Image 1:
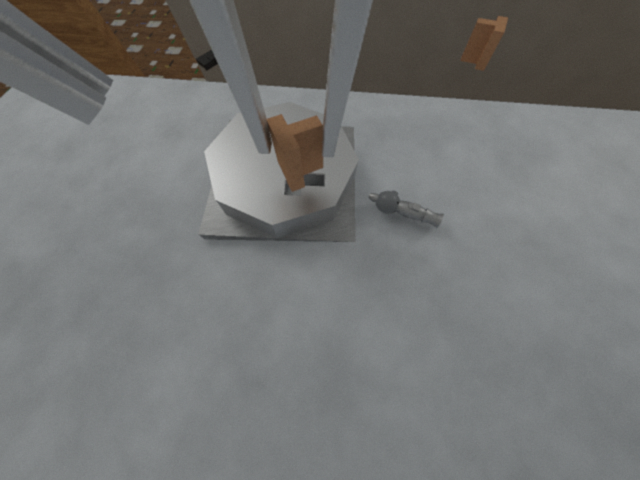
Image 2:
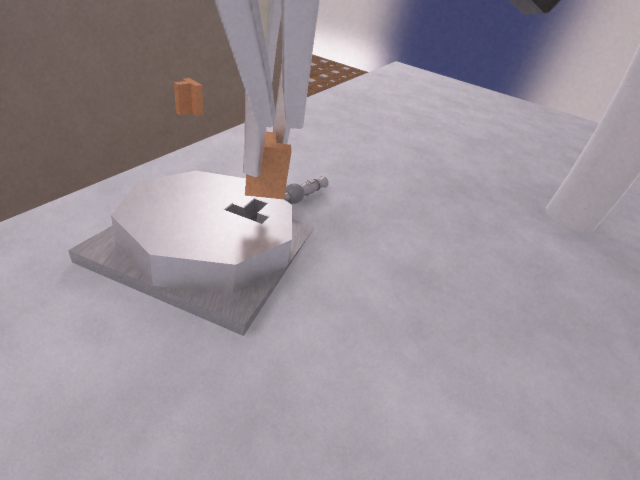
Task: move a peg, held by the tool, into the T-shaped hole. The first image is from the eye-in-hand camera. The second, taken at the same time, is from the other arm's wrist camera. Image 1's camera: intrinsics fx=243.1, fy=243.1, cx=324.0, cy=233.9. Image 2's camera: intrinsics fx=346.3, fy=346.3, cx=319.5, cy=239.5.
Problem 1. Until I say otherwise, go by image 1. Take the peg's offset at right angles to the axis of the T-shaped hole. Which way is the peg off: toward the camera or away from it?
Toward the camera, 7.7 mm.
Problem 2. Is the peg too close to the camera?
Yes.
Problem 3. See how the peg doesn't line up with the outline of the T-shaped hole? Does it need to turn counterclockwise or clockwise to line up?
clockwise
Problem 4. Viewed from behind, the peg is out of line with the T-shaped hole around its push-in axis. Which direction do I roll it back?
Clockwise
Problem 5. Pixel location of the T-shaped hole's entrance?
[305, 178]
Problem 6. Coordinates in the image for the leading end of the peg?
[303, 170]
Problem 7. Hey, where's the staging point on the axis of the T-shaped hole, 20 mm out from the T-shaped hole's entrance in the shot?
[303, 162]
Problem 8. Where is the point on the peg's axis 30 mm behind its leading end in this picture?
[299, 139]
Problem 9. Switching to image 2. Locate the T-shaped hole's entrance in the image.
[252, 207]
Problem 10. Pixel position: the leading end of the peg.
[264, 187]
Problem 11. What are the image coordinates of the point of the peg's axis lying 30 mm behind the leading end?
[268, 151]
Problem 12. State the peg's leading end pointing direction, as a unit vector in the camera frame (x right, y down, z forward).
[-0.20, 0.79, 0.58]
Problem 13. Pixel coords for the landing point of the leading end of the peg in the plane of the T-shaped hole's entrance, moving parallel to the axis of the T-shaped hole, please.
[261, 211]
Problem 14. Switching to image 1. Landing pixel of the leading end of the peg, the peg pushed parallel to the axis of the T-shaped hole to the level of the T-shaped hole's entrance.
[304, 186]
